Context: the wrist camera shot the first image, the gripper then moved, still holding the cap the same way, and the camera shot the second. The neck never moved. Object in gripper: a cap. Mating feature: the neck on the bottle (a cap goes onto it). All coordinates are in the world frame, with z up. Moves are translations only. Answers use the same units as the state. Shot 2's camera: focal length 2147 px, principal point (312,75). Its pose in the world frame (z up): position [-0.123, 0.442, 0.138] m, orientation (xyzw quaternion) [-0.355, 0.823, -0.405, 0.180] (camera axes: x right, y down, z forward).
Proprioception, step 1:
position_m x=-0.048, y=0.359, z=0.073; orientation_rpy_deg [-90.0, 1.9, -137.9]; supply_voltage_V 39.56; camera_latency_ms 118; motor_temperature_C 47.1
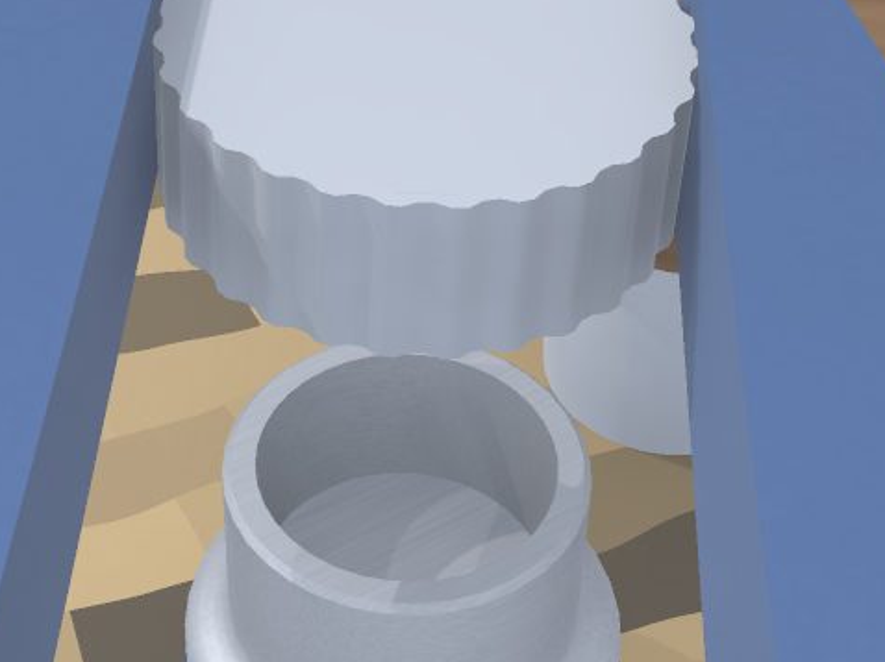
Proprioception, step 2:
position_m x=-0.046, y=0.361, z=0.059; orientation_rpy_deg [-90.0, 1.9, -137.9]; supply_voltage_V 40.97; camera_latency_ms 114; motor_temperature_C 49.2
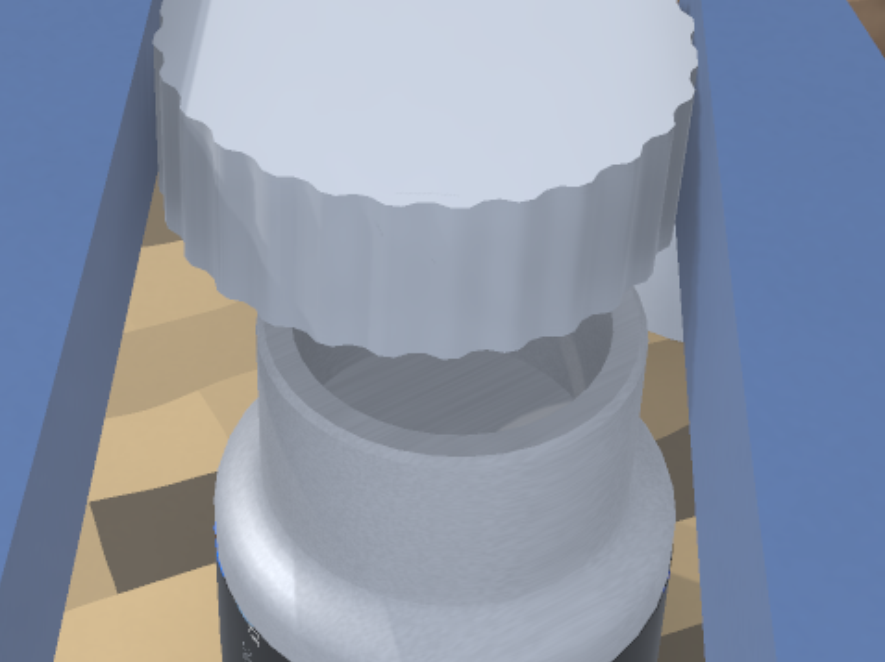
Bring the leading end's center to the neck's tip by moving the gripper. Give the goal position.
x=-0.048, y=0.359, z=0.047
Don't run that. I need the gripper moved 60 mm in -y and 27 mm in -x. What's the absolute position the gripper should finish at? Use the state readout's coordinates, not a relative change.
x=-0.073, y=0.301, z=0.059
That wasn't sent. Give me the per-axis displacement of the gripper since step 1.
x=0.002, y=0.002, z=-0.014
